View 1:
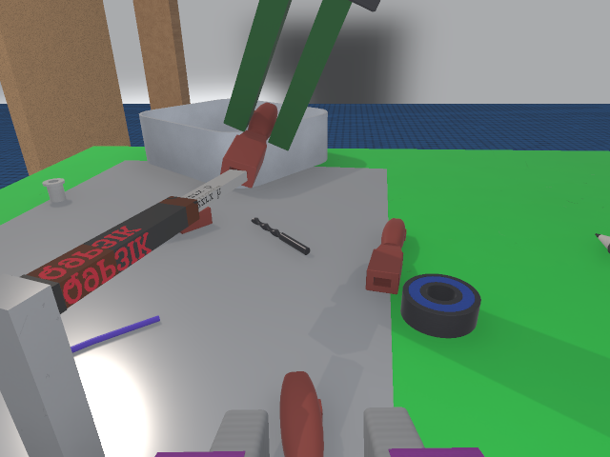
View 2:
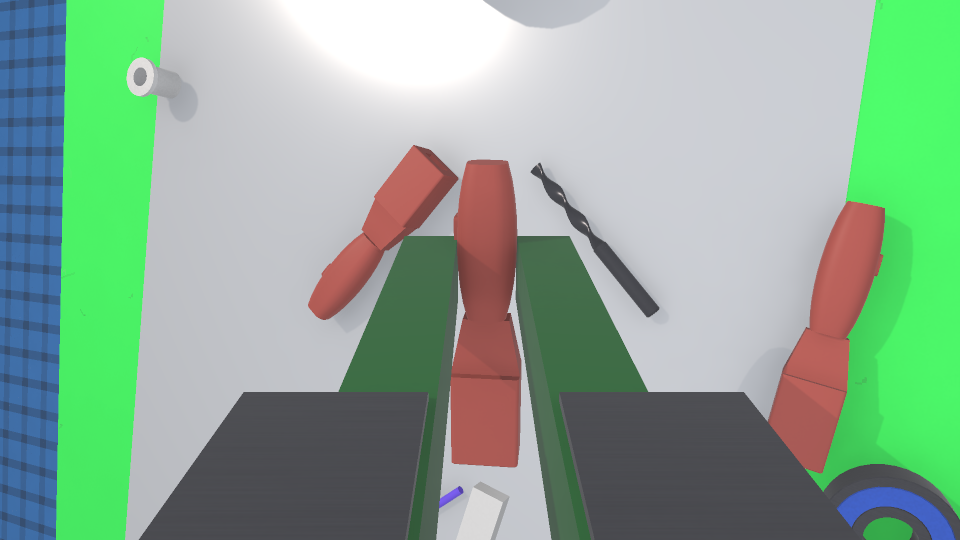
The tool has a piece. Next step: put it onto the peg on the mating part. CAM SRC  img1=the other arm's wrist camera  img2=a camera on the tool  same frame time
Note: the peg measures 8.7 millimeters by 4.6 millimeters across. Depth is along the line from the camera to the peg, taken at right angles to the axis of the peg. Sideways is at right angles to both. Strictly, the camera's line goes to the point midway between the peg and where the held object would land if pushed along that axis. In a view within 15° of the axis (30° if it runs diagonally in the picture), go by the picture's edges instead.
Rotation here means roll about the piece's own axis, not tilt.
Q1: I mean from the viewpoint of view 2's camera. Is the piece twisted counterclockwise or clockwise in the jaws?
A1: clockwise
